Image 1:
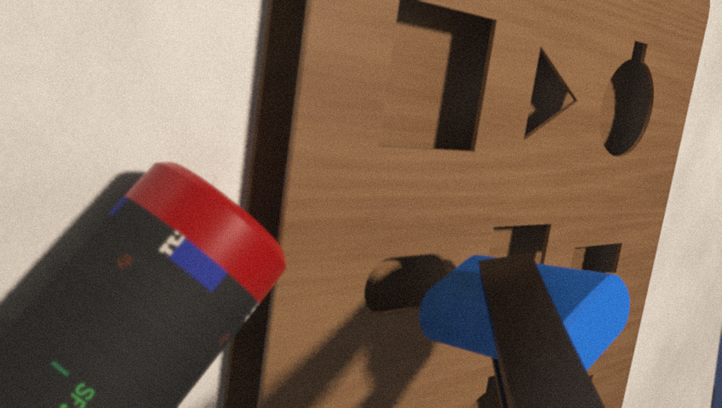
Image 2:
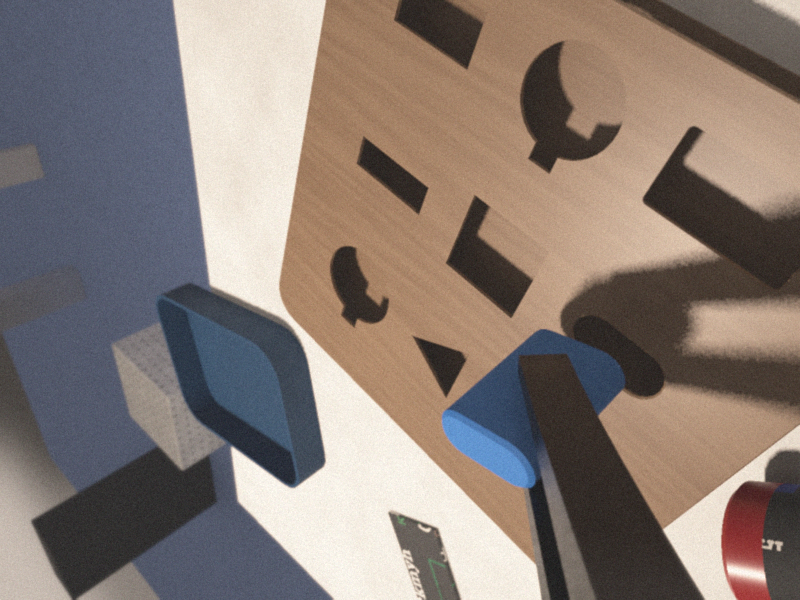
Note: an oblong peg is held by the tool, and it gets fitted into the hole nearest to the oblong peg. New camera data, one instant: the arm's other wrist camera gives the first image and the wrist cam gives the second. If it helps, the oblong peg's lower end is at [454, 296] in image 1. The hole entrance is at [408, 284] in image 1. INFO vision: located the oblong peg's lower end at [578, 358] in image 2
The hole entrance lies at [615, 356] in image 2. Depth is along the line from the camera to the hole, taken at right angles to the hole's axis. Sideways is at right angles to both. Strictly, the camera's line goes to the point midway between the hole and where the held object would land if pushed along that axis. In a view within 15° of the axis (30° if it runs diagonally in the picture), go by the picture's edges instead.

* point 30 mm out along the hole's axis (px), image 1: [492, 323]
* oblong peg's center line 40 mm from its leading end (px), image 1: [588, 324]
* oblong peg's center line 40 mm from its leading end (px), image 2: [489, 444]
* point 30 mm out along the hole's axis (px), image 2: [562, 407]
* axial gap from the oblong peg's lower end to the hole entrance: 11 mm
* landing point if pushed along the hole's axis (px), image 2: [597, 341]
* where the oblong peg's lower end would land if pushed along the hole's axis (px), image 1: [424, 283]
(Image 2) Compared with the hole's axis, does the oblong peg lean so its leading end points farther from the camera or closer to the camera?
closer
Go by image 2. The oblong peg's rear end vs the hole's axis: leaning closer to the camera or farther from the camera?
farther
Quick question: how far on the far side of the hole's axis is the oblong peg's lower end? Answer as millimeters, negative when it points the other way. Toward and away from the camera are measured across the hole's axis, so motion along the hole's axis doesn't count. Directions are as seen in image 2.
0
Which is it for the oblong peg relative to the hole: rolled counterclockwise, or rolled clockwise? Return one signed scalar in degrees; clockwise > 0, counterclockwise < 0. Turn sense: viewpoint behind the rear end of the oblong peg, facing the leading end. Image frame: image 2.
-25
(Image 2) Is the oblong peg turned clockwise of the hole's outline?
No.
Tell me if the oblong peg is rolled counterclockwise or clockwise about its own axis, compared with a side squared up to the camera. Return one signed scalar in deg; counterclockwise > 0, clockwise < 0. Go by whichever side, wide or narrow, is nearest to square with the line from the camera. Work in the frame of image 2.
33
